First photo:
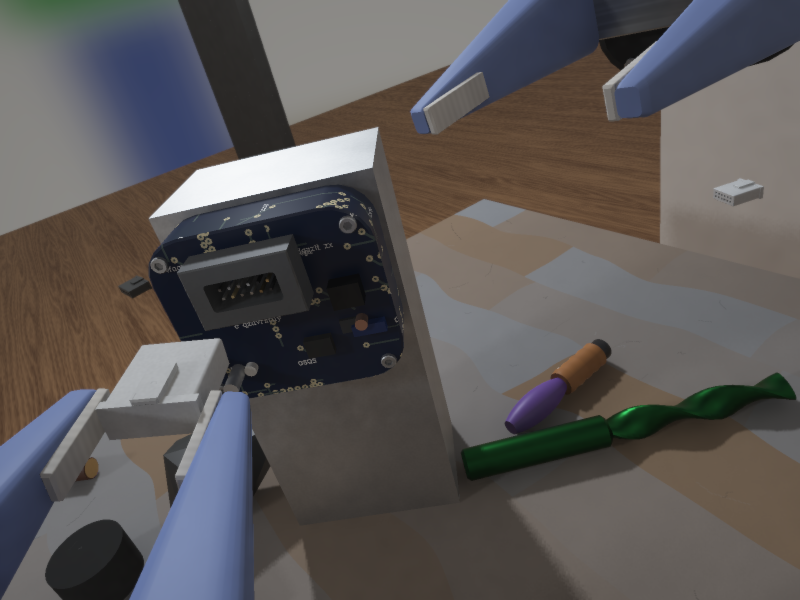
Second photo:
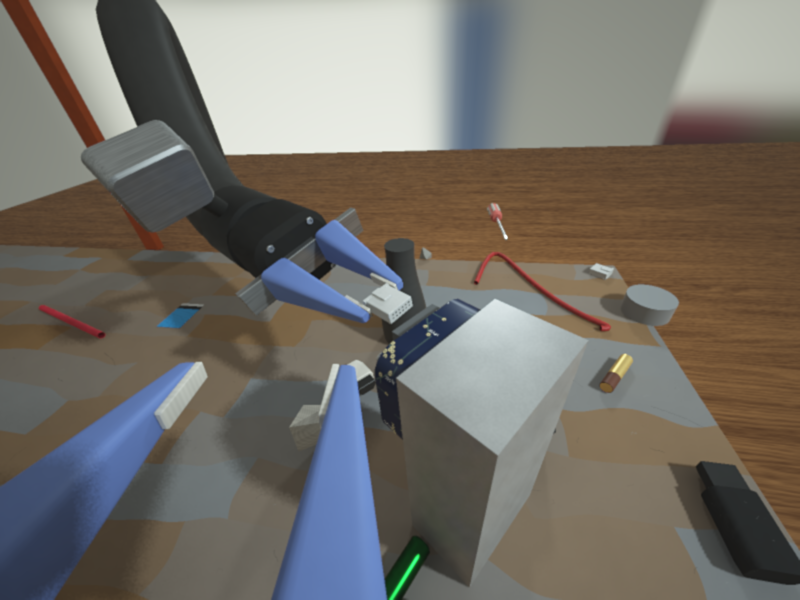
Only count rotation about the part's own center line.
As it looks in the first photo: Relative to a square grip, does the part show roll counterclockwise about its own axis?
yes
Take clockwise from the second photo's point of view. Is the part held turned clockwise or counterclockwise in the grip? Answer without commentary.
clockwise
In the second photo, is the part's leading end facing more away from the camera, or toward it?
toward
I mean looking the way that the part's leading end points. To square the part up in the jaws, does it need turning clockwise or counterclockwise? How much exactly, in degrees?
clockwise, 7°
